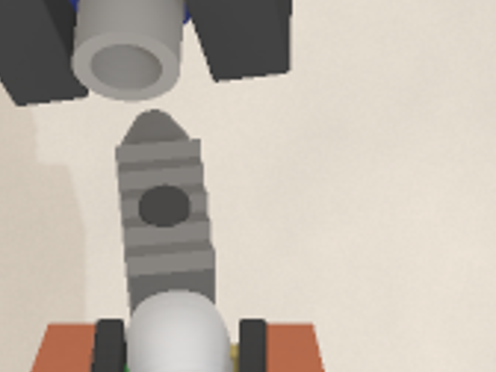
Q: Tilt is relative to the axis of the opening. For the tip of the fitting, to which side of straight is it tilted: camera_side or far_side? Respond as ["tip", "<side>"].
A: ["tip", "far_side"]
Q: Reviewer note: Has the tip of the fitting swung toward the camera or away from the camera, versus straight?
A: The tip has swung 4.1° away from the camera.
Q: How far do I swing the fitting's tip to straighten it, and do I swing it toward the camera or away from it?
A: 4.1°, toward the camera
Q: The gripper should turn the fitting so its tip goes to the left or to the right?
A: So the tip goes to the right.
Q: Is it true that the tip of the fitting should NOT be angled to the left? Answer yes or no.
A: yes
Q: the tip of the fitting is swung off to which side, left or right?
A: left
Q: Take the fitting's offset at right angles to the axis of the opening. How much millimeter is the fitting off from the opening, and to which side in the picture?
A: 3.2 mm to the right
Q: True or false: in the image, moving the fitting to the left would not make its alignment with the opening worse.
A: True
